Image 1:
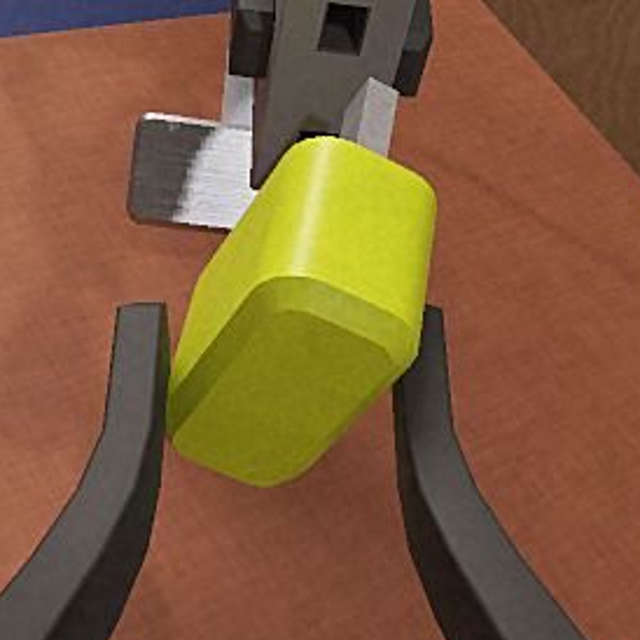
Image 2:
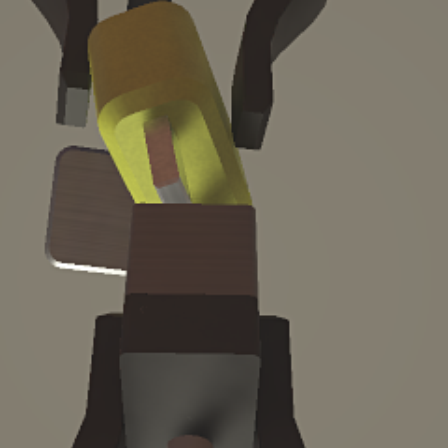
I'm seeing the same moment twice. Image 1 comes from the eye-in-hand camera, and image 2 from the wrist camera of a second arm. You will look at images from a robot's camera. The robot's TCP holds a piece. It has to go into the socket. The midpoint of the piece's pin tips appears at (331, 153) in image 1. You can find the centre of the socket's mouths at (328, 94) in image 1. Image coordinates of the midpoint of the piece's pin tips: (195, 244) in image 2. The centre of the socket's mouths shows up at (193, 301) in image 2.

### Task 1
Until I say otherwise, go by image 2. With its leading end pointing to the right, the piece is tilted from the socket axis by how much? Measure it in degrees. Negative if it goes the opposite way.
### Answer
9

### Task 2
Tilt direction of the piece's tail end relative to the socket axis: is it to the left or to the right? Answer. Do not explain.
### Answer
Left

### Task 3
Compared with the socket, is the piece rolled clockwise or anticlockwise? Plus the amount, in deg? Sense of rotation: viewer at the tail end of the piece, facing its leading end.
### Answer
17 degrees clockwise

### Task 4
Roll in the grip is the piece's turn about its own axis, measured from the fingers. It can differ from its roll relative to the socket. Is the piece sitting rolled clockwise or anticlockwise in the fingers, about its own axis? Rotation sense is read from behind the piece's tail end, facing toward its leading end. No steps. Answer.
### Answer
Clockwise

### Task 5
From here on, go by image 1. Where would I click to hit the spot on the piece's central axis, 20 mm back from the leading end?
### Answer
(306, 267)

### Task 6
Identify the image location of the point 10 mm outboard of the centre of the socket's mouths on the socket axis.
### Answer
(329, 145)

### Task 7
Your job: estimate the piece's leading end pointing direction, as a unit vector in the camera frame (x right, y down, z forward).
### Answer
[0.15, -0.72, 0.67]

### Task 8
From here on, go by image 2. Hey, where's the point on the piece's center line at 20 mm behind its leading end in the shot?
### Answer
(177, 158)

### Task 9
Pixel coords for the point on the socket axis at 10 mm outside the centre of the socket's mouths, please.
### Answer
(194, 251)

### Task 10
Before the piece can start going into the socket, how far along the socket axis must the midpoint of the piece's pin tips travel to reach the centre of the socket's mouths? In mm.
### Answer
11.7 mm

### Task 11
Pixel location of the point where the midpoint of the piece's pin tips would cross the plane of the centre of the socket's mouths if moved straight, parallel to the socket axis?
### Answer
(193, 302)

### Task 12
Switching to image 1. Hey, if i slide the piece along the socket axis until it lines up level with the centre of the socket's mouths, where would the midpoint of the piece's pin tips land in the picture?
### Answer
(329, 92)

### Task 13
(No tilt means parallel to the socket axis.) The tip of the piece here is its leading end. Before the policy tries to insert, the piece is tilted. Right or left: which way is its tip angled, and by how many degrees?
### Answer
Right, 9 degrees

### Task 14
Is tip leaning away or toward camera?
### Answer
away
